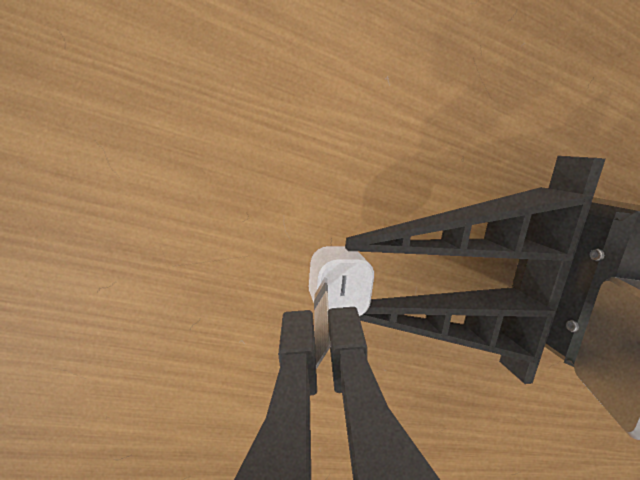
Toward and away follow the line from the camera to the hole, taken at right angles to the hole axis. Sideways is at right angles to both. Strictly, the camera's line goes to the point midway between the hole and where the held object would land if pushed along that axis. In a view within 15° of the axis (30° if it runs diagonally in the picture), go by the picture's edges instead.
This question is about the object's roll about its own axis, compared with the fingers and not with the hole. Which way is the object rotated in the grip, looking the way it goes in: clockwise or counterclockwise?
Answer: clockwise
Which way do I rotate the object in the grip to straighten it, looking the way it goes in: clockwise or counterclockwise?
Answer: counterclockwise
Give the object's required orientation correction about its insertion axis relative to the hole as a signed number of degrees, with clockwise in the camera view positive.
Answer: -22°
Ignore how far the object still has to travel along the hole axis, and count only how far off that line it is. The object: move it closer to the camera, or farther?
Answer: Farther
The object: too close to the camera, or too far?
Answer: Too close
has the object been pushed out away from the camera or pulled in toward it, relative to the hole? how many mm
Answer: pulled in toward the camera, 5 mm
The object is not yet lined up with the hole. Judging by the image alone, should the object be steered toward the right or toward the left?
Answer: Toward the right
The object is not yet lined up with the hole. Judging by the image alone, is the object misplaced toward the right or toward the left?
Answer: Toward the left
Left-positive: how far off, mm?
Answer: 7 mm
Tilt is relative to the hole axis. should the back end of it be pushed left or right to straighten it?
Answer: right
